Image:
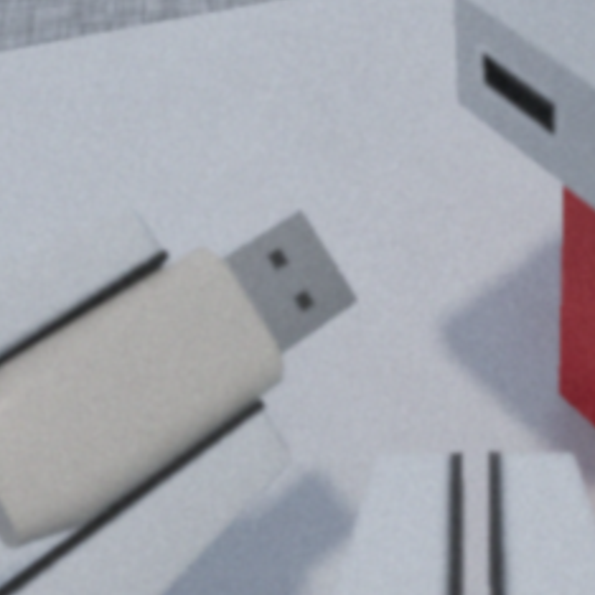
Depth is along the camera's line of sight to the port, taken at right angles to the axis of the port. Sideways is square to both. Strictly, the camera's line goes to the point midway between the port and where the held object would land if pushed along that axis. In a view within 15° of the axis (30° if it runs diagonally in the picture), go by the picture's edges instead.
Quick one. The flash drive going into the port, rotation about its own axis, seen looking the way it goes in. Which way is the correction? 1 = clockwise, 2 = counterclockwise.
2
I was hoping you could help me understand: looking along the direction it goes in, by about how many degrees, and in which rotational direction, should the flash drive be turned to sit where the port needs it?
36° counterclockwise
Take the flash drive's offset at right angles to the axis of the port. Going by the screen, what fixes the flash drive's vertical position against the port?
Bring it higher
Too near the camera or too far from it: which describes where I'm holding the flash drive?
Too far from it.
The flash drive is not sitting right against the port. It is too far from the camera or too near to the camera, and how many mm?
Too far from the camera, by 8.9 mm.
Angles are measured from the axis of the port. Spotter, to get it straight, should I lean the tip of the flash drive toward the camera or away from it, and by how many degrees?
Toward the camera, 6°
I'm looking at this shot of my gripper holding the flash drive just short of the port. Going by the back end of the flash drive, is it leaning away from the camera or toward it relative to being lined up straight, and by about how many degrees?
Toward the camera, 6°
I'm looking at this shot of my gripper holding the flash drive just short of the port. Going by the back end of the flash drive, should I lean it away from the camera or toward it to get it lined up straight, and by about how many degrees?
Away from the camera, 6°
